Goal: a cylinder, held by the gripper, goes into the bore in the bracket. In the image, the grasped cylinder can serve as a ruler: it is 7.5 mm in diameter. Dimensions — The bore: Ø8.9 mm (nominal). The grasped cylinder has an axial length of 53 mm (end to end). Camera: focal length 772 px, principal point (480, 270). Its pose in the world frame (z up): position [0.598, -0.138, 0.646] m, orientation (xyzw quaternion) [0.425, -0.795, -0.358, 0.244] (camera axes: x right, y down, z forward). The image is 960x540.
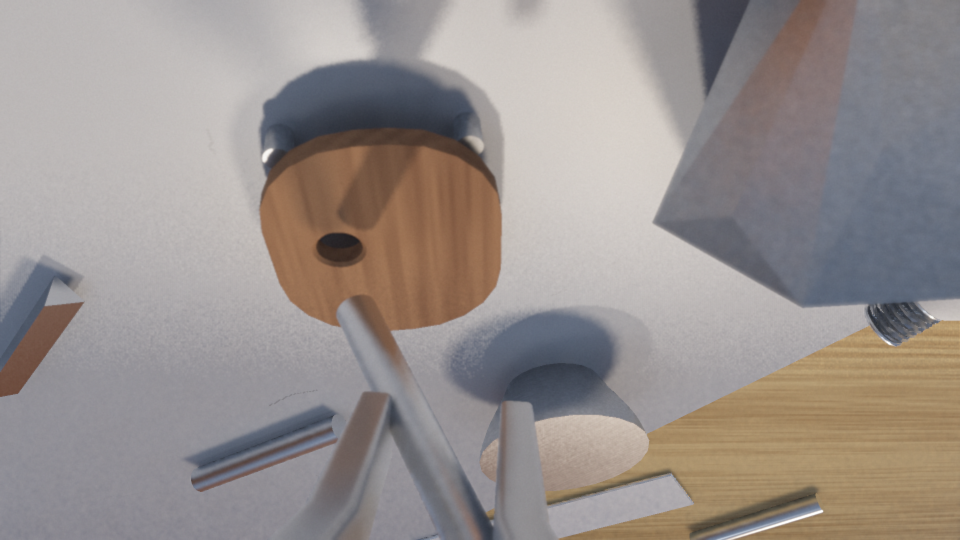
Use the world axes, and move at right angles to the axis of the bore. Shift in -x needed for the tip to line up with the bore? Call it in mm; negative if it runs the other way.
-4
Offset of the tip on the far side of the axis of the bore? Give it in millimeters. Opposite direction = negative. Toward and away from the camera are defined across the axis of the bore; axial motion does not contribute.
2
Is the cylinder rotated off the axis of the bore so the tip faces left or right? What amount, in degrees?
20° left
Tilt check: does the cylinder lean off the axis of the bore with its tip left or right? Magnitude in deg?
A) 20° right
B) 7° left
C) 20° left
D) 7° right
C
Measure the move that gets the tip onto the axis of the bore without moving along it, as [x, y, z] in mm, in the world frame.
[3.5, 1.5, 0.0]
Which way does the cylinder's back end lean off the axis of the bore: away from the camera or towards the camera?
Towards
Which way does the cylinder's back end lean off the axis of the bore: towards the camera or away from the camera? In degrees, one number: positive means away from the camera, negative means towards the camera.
-10
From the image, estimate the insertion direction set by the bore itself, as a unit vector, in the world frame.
[0.00, 0.00, -1.00]
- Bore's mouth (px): (339, 250)
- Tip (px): (356, 310)
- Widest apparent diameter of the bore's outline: 47 px
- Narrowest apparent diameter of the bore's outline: 30 px
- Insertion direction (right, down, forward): [-0.08, -0.78, 0.62]
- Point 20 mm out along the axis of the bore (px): (336, 337)
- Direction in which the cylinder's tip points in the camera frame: [-0.43, -0.63, 0.65]
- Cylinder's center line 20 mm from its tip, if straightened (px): (354, 406)
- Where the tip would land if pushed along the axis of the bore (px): (357, 256)
